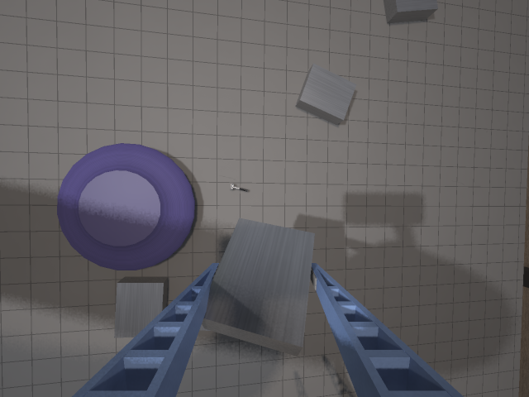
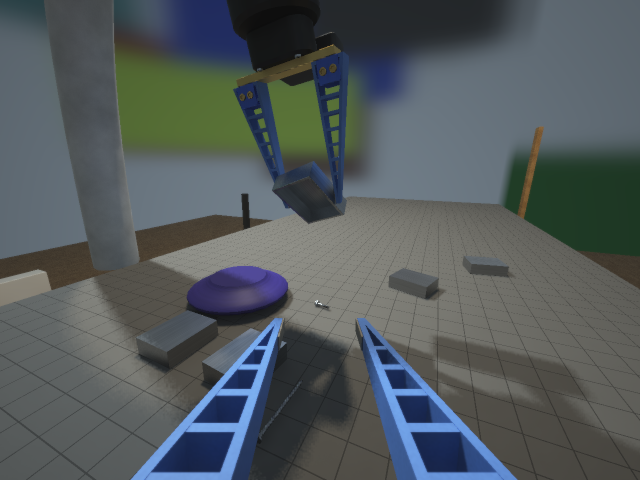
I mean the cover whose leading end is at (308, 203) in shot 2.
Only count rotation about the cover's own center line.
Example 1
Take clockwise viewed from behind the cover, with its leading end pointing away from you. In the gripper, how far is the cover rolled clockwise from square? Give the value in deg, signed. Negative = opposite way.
+14.2

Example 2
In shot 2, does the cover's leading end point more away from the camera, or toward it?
toward
